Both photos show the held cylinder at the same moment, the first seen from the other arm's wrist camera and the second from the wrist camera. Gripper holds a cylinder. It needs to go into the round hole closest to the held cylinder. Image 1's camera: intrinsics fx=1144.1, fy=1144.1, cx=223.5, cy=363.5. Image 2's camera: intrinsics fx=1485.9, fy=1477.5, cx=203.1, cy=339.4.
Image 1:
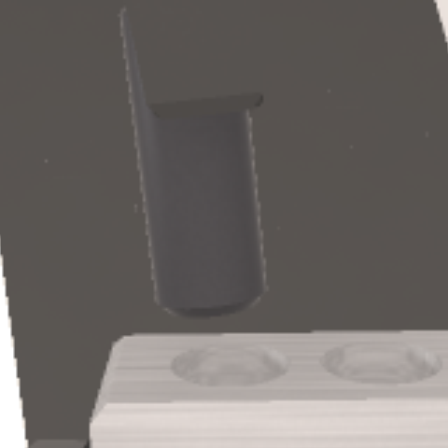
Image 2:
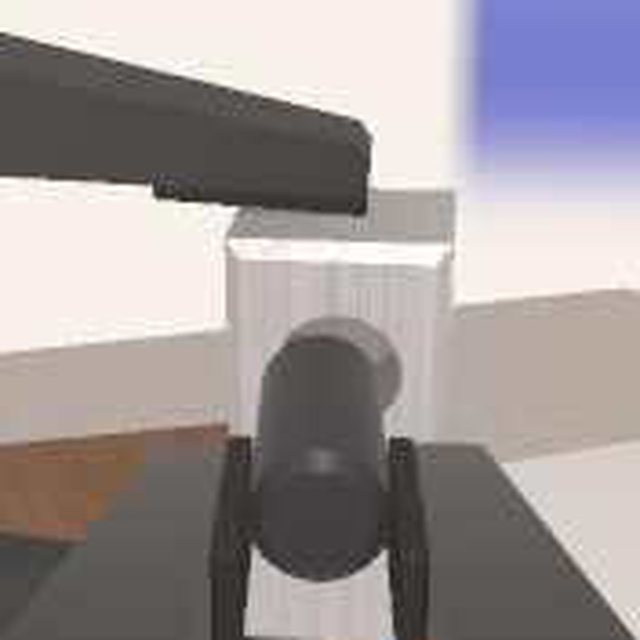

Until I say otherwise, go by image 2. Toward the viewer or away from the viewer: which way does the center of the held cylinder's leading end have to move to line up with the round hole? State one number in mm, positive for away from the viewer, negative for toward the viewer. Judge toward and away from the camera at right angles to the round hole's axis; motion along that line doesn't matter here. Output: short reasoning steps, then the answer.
Image 2: tip at [320, 385], round hole at [338, 372]
Image 1: tip at [212, 306], round hole at [230, 363]
Let g be the gap along the axis, d the offset away from image 2's camera, and s the offset to the right in image 2
s ≈ -1.8 mm
In image 2 it looks 1.9 mm out along the axis: 0.43 g + 0.9 d + 0.01 s = 1.9
In image 1 it looks 7.0 mm out along the axis: 0.93 g - 0.07 d + 0.36 s = 7.0
Solving: g = 8.1 mm, d = -1.7 mm
Final answer: 1.7
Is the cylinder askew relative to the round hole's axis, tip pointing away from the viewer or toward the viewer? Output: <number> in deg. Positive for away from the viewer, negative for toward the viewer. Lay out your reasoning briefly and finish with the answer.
If it were straight, the cylinder would be seen about 26° from end-on
It's seen about 20° from end-on
Its back end leans 26 - 20 = 6° toward the viewer, so its tip points away from the viewer
Final answer: 6
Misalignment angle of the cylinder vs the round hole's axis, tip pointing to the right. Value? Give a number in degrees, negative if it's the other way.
-4
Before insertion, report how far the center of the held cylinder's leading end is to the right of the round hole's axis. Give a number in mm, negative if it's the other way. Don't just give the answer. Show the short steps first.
Tip at [320, 385], round hole at [338, 372]
Gap along the axis ≈ 8.1 mm
Pushed straight in, it lands at [326, 357]
Its miss has a component of 14.7 px to the left
Scale that way ≈ 8.34 px/mm
Offset = 14.7 / 8.34 = 1.8 mm
Final answer: -1.8
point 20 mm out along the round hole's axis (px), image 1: [227, 208]
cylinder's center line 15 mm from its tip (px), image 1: [198, 184]
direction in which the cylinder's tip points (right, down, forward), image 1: [0.11, 0.96, 0.27]
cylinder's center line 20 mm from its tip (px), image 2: [319, 453]
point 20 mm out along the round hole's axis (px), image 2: [322, 449]
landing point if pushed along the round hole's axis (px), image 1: [214, 368]
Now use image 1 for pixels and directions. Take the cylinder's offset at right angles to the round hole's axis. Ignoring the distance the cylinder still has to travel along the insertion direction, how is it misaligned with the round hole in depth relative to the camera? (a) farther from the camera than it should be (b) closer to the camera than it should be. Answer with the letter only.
b
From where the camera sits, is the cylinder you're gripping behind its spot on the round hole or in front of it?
In front
